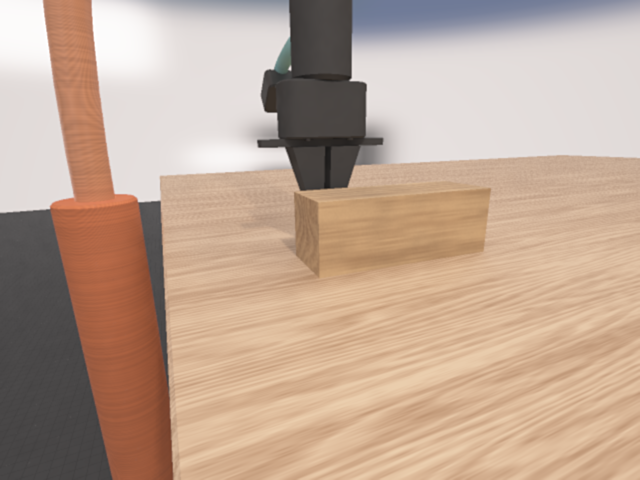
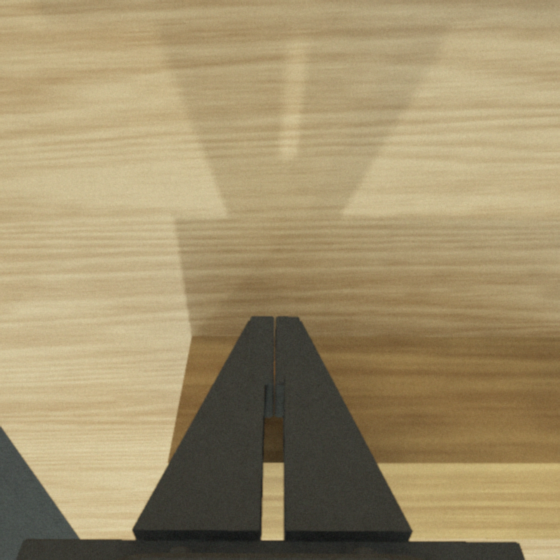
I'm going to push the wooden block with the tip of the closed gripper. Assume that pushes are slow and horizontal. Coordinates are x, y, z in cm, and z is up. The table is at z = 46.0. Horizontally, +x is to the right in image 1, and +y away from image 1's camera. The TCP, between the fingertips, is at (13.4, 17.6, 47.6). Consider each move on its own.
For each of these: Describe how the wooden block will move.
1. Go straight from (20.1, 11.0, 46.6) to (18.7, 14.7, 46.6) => It slides along with almost no turn.
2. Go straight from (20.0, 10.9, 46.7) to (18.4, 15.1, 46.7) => It slides along with almost no turn.
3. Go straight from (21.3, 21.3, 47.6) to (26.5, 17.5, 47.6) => It slides, and turns clockwise by about 25° (seen from above).
